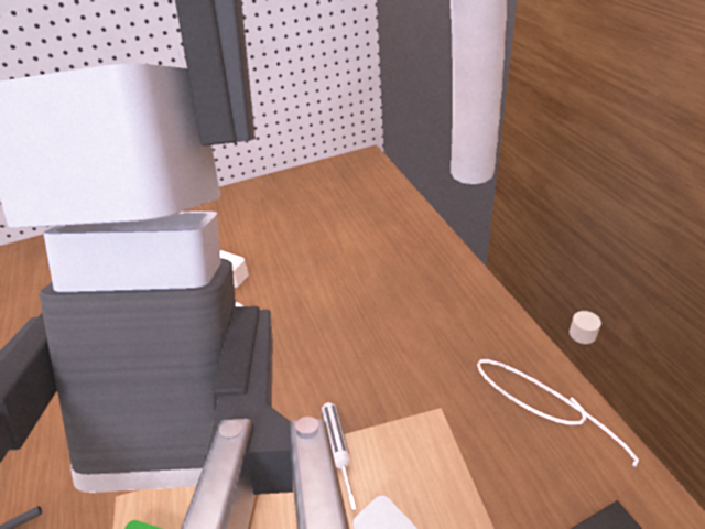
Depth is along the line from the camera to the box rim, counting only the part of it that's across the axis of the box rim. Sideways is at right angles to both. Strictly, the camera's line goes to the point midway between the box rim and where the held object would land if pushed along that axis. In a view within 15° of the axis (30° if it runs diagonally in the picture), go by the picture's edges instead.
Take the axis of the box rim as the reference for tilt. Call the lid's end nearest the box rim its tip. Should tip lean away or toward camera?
away
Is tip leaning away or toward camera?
toward
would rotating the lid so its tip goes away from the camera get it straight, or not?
yes
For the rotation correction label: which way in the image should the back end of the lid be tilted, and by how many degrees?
Right, 5°
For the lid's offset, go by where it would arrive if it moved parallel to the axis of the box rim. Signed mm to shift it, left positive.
-3.5 mm
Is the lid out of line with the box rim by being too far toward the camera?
Yes
